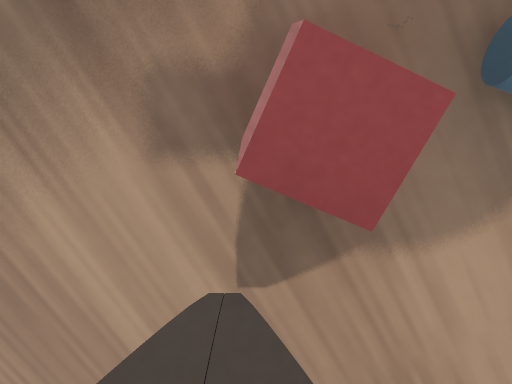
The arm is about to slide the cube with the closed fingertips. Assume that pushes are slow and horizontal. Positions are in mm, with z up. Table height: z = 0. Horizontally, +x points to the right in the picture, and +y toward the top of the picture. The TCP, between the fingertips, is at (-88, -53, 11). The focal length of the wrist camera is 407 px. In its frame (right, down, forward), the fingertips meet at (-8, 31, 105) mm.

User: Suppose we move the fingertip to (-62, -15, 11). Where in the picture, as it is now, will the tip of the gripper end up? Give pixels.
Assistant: (334, 175)

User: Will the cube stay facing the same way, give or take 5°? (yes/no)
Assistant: no

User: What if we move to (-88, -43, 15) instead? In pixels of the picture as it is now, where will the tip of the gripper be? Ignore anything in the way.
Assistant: (223, 290)

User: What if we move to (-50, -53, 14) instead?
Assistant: (375, 324)
